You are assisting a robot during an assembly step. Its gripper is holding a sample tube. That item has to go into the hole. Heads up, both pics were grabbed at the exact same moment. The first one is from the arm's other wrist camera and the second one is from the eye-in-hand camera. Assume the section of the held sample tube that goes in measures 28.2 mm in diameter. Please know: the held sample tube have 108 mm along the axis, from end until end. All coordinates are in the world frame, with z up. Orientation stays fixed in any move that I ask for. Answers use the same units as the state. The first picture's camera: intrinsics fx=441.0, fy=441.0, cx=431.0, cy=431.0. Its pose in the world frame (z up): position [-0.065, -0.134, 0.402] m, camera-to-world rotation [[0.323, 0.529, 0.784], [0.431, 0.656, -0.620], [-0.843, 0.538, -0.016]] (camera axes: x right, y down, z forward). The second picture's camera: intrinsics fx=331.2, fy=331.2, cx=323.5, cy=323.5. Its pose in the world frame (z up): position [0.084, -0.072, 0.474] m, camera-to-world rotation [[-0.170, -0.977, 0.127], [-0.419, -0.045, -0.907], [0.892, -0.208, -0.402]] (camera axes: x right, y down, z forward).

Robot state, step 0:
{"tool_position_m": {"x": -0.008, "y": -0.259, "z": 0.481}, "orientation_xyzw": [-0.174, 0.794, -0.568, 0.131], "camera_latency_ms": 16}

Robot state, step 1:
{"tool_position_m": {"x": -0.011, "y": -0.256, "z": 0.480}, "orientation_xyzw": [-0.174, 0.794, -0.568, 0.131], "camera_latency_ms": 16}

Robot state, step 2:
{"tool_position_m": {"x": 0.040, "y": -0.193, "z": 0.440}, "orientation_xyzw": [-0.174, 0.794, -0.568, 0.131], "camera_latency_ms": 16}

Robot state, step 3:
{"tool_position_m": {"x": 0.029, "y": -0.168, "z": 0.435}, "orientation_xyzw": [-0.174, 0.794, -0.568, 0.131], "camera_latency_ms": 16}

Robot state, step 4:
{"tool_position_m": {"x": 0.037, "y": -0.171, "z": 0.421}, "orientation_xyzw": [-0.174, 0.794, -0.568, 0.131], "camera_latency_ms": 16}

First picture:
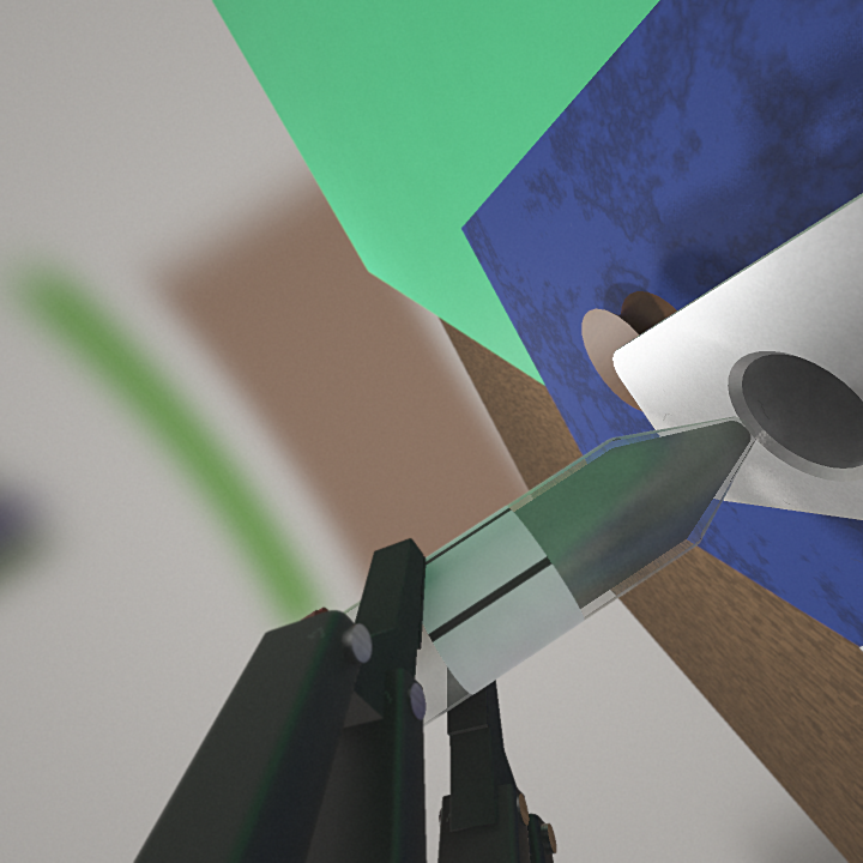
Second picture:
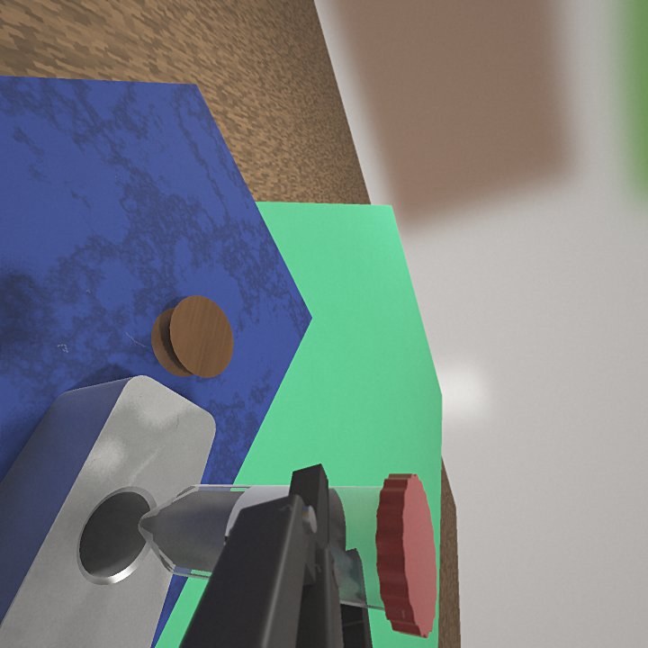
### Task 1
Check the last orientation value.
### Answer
[-0.174, 0.794, -0.568, 0.131]
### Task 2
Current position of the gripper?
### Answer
{"x": 0.037, "y": -0.171, "z": 0.421}
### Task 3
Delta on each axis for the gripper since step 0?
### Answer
{"x": 0.045, "y": 0.088, "z": -0.060}
